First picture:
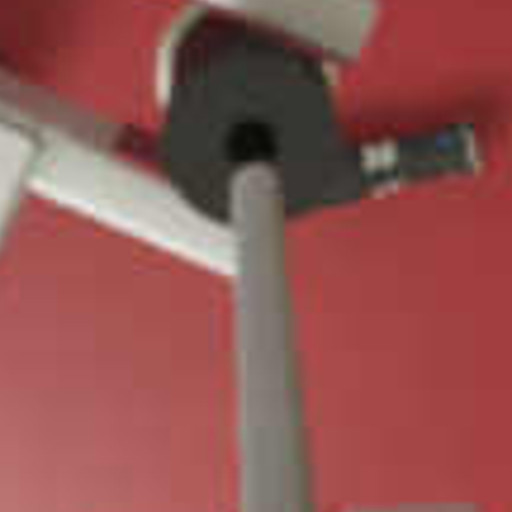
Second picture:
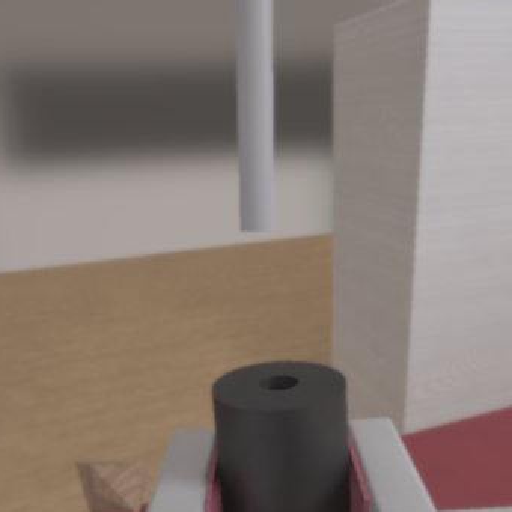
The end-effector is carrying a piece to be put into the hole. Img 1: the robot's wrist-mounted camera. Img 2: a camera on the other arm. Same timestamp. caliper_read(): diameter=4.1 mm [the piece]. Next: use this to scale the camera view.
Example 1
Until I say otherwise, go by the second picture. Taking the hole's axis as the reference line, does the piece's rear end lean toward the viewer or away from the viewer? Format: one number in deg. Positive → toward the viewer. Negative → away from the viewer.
-1.6
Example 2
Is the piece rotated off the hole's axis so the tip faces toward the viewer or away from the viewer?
toward
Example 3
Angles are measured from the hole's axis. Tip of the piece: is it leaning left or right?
Left.
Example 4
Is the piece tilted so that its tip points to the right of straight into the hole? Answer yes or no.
no
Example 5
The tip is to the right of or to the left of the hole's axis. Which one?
left
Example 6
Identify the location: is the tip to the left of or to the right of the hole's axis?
left
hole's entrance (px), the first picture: (251,144)
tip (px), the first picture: (256,186)
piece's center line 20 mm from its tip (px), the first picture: (262,279)
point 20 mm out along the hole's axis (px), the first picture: (256,205)
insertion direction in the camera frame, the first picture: [-0.04, -0.27, 0.96]
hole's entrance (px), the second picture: (278,382)
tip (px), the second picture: (256,231)
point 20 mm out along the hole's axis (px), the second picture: (269,231)
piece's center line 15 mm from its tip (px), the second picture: (255,103)
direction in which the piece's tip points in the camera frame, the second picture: [0.01, 0.98, 0.17]
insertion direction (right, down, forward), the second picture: [0.06, 0.98, 0.20]
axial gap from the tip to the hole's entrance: 20.2 mm
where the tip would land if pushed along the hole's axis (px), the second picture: (267,385)
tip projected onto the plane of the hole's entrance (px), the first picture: (251,127)
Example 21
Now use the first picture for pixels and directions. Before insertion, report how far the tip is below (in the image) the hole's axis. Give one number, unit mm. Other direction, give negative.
-1.7
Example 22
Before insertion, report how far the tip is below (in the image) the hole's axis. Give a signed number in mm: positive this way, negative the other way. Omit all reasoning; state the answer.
-1.7
